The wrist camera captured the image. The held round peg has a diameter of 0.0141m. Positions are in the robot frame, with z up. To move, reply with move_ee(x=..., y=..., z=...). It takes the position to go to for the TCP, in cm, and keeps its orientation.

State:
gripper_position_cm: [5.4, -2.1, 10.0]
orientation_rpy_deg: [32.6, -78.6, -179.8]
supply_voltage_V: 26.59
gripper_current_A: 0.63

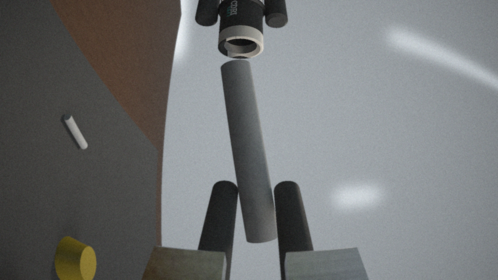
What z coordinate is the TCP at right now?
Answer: 10.0 cm
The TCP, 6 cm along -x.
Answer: move_ee(x=-0.6, y=-2.1, z=10.0)
